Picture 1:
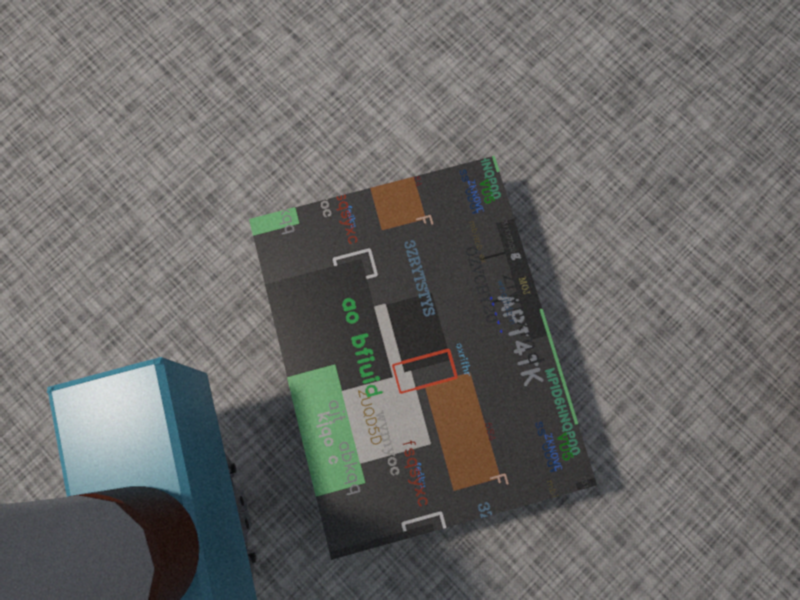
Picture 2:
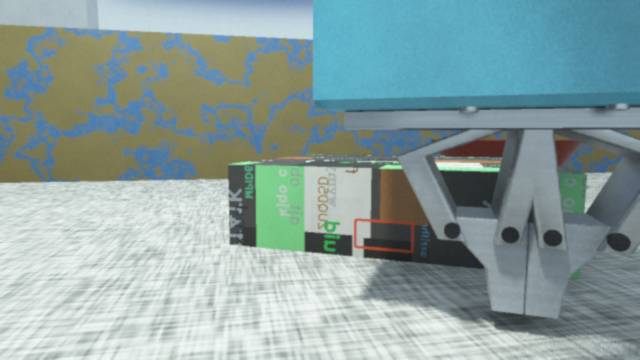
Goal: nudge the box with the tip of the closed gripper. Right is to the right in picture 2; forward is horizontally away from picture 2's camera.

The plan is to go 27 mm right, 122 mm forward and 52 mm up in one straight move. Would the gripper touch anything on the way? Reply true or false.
true
